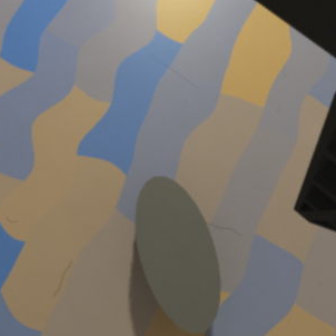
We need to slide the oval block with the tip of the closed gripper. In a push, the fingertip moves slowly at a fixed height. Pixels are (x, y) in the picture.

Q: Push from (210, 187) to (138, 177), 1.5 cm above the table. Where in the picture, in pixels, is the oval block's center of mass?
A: (175, 249)

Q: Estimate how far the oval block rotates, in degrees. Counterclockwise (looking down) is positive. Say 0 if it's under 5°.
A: 25
